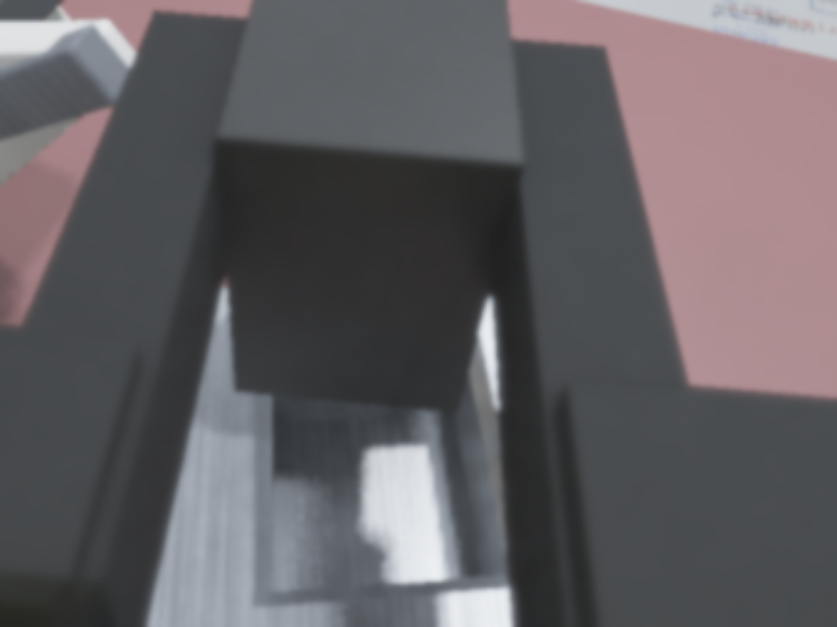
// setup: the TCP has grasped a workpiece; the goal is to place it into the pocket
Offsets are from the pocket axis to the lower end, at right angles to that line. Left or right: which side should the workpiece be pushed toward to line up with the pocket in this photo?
right

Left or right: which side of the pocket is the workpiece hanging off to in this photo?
left

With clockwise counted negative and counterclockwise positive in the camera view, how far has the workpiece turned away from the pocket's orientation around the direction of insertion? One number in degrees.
-9°

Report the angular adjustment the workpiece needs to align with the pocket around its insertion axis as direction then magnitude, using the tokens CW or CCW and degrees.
CCW 9

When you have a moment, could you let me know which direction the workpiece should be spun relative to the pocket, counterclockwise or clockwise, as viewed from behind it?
Counterclockwise

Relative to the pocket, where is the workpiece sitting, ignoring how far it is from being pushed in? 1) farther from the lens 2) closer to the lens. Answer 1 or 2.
1

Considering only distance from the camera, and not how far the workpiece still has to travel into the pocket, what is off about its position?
It is too far from the camera

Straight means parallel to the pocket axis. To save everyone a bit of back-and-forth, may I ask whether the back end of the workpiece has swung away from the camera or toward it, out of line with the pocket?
Toward

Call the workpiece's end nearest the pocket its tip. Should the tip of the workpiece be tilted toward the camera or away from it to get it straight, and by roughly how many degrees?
Toward the camera, 2°

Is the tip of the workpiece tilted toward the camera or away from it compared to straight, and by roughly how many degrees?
Away from the camera, 2°
